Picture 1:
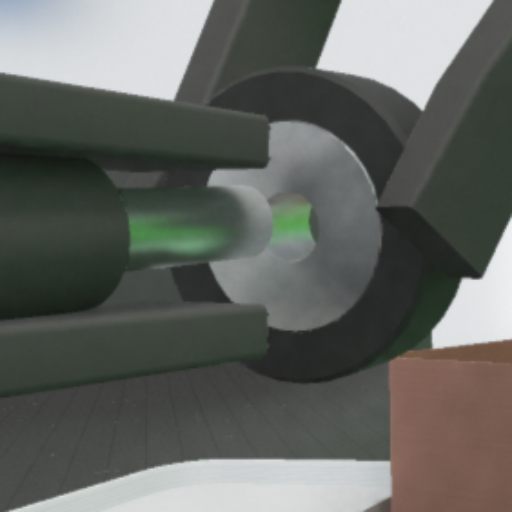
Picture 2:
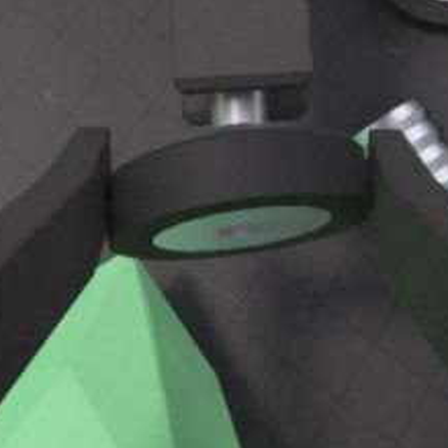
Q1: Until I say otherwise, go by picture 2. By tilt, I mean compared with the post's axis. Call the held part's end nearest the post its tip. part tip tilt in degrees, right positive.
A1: -5
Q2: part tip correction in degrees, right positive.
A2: 5
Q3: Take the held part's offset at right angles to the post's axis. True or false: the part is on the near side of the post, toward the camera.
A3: False
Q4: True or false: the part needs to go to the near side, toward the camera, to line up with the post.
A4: True
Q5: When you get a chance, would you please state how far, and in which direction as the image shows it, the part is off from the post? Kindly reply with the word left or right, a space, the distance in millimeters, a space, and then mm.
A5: left 1.2 mm
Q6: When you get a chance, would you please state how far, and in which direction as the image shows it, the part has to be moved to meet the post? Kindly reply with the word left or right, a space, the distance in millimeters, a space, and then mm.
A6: right 1.2 mm
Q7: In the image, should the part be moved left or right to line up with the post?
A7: Right
